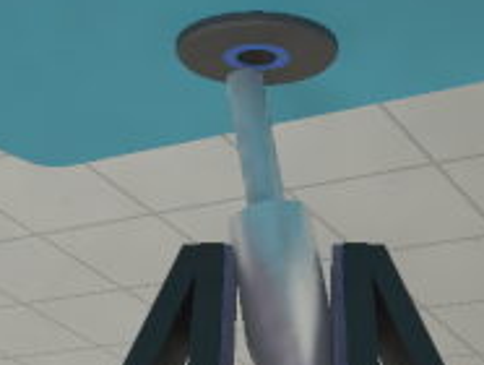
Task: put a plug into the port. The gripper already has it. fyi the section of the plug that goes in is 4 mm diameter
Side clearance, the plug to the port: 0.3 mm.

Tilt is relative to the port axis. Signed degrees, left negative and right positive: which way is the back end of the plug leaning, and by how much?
+9°
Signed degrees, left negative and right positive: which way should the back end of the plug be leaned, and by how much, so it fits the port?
-9°
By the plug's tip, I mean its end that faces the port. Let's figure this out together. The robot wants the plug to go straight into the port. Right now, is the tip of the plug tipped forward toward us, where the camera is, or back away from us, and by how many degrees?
Back away from us, 12 degrees.
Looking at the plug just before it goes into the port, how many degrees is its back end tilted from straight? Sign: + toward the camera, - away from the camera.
+12°
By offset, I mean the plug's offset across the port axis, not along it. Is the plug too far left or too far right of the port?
left
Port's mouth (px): (256, 57)
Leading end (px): (243, 74)
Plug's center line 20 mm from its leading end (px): (272, 237)
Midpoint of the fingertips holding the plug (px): (283, 270)
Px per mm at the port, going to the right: 9.1
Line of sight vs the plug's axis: 57°
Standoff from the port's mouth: 2.0 mm
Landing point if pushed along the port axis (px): (243, 57)
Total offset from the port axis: 1.5 mm
